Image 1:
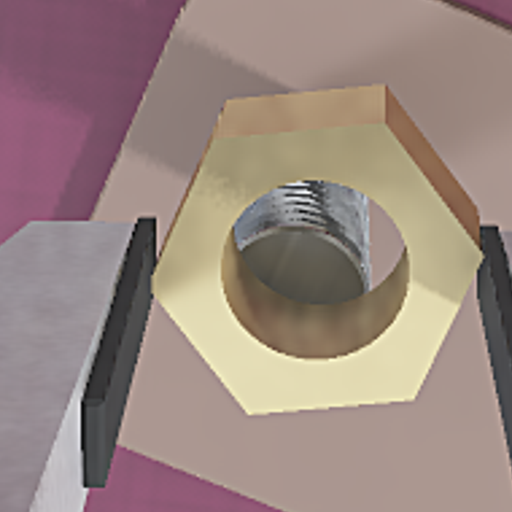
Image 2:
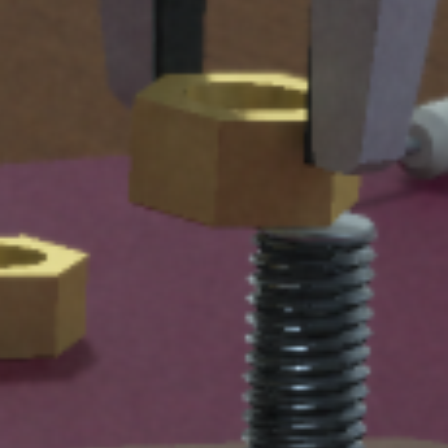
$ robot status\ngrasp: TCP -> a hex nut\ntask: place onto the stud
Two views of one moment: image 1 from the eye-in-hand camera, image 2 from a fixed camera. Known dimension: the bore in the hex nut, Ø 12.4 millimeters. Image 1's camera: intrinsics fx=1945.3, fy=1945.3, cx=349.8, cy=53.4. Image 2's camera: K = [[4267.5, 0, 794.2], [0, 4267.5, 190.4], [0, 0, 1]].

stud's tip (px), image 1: (291, 302)
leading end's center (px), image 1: (321, 222)
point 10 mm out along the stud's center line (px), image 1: (288, 356)
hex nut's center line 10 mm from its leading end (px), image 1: (315, 270)
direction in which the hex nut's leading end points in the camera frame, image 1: [0.02, -0.23, 0.97]
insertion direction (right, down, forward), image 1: [-0.01, -0.24, 0.97]
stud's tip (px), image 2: (314, 221)
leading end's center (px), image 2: (244, 202)
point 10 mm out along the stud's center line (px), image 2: (319, 117)
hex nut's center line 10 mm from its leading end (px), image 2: (250, 98)
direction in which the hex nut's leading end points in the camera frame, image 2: [-0.09, 0.97, 0.23]
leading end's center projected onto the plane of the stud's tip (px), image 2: (243, 224)
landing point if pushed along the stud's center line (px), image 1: (321, 212)

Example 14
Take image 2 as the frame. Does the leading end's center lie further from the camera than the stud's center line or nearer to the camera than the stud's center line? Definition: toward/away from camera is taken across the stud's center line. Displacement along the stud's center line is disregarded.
nearer

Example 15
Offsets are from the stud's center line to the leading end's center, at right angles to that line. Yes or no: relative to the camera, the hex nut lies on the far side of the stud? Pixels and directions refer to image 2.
No

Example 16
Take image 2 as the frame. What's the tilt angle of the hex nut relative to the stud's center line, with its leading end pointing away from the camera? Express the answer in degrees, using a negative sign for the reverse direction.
1.4

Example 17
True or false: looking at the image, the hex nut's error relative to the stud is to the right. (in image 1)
True
